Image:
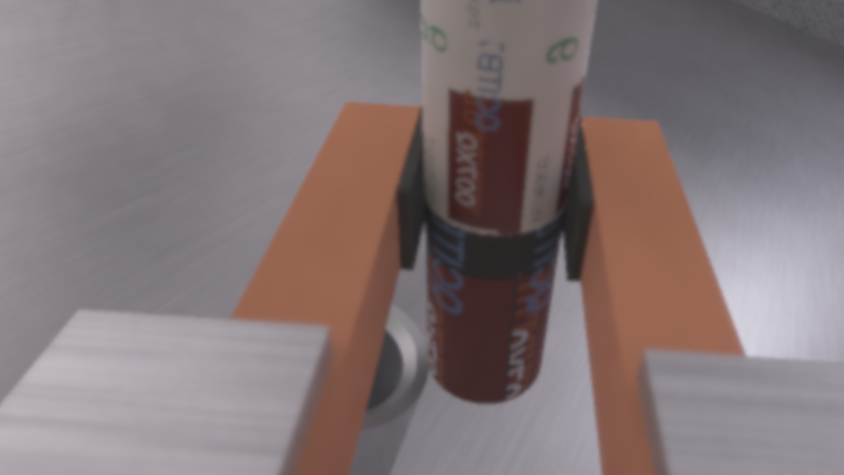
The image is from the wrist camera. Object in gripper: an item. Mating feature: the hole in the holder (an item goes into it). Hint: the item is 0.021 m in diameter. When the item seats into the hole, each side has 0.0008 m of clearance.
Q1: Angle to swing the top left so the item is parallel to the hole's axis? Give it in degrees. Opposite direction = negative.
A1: -14
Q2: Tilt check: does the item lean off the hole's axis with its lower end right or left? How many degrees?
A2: 14° right
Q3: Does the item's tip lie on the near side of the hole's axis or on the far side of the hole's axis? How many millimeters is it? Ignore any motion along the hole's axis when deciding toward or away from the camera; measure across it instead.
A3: 6.1 mm to the far side
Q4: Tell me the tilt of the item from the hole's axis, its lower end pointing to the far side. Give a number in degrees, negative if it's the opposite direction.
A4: 4
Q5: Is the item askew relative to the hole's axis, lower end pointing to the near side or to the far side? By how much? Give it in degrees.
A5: 4° to the far side
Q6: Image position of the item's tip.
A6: [484, 356]
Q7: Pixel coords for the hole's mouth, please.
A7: [343, 352]
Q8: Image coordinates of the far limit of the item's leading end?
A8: [493, 315]
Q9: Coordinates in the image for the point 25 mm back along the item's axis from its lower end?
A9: [491, 253]
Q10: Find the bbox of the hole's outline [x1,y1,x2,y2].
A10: [277, 304, 405, 407]
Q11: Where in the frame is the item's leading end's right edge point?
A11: [541, 366]
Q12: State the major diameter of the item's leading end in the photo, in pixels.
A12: 114
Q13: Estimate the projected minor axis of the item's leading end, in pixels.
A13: 91
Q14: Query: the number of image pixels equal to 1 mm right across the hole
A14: 5.6
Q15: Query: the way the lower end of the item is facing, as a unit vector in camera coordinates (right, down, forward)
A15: [-0.04, 0.81, 0.58]
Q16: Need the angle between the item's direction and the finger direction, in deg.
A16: 90
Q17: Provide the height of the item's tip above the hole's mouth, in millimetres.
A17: 4.3
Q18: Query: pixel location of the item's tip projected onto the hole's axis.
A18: [348, 336]
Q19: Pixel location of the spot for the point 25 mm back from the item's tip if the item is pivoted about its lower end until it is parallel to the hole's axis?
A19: [530, 257]
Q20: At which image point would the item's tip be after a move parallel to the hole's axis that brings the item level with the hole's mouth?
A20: [478, 371]
